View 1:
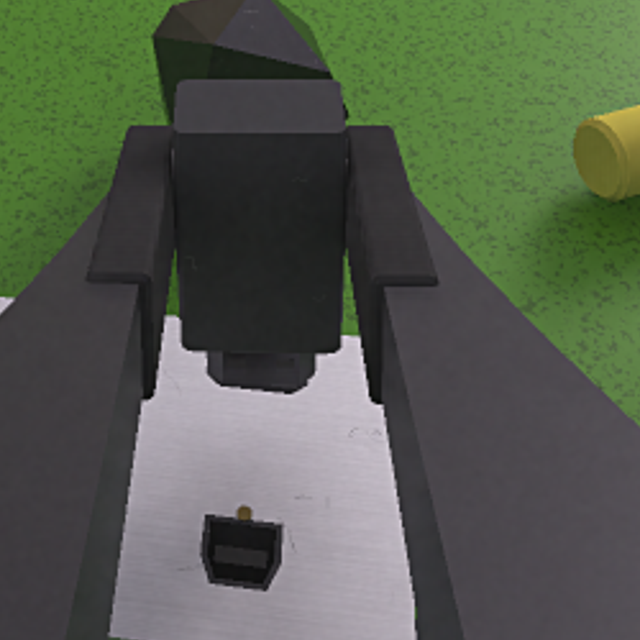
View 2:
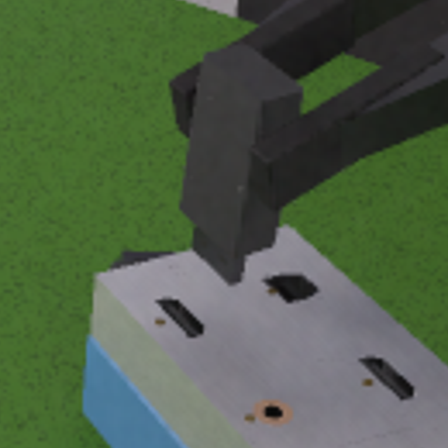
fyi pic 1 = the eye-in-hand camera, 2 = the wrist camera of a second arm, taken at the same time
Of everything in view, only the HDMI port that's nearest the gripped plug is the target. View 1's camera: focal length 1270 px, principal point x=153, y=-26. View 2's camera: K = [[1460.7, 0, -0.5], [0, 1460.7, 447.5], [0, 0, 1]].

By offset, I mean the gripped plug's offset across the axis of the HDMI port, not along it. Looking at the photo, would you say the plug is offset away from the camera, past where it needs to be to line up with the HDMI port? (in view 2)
Yes
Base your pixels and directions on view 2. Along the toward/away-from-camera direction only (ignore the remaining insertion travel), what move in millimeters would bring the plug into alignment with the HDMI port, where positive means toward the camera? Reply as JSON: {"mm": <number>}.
{"mm": 5.1}
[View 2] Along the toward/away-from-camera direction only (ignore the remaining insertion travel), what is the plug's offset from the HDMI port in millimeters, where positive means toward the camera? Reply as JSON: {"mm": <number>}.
{"mm": -5.1}
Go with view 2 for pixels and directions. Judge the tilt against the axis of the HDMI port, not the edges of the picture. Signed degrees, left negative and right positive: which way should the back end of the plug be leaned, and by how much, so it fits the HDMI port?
-1.5°
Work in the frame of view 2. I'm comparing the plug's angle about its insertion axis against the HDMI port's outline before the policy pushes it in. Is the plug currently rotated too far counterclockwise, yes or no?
Yes.
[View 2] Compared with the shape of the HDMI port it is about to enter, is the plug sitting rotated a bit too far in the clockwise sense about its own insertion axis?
No
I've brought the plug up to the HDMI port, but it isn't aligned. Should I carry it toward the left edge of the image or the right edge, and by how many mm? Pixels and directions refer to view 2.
The left edge, 6.1 mm
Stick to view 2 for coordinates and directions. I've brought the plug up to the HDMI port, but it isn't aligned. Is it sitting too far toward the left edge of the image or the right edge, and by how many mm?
The right edge, 6.1 mm
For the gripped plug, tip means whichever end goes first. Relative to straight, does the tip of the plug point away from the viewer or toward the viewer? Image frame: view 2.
away
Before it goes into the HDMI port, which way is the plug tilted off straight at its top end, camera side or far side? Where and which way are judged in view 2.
Camera side
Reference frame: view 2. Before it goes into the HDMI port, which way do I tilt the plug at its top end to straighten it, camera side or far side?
Far side
